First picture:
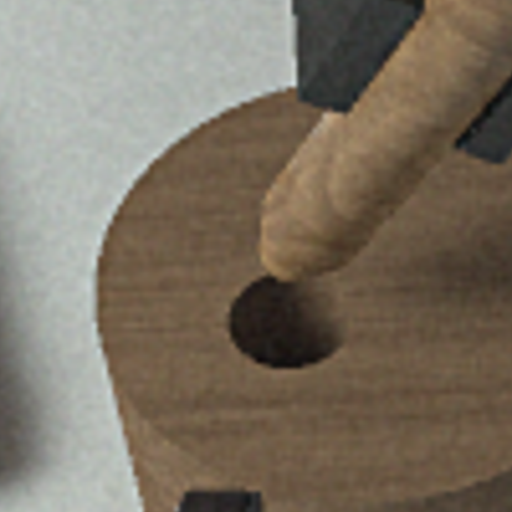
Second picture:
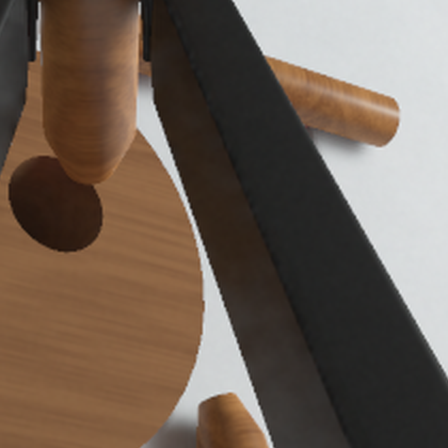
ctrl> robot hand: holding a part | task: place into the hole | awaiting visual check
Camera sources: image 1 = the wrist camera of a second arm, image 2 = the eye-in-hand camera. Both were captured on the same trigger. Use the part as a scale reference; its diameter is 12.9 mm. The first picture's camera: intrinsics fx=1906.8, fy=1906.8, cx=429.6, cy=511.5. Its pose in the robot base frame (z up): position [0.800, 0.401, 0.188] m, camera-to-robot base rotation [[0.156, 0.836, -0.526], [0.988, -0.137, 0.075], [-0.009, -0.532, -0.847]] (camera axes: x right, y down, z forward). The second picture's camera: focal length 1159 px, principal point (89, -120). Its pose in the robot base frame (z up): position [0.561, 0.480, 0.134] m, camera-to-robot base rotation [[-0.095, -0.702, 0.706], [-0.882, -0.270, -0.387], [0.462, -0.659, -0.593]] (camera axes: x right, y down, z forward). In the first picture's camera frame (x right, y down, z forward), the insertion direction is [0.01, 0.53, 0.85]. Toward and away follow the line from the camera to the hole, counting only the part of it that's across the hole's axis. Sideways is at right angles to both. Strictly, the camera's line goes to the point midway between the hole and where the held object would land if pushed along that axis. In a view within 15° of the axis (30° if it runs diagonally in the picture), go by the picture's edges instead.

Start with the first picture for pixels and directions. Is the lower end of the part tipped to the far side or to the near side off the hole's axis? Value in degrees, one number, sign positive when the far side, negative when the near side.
10

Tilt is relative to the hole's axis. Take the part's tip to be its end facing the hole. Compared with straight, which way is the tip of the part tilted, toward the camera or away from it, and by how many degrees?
Away from the camera, 10°

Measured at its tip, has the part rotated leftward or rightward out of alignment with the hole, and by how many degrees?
Leftward, 27°

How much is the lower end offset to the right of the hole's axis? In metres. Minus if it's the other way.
0.0006

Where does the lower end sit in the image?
(287, 256)

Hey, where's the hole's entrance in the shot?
(290, 319)

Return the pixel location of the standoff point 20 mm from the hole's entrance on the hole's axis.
(278, 214)

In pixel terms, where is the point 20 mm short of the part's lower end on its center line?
(357, 167)

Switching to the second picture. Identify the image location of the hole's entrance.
(56, 202)

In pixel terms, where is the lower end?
(89, 163)

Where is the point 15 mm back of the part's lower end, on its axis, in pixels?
(89, 89)

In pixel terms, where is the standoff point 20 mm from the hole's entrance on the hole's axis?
(120, 131)

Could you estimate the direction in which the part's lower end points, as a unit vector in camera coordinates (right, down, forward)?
[0.00, 0.81, 0.58]

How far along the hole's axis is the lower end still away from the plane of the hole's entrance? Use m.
0.0117 m

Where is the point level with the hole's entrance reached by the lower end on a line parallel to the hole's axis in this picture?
(53, 204)

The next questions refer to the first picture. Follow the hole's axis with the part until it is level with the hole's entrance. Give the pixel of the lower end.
(294, 315)
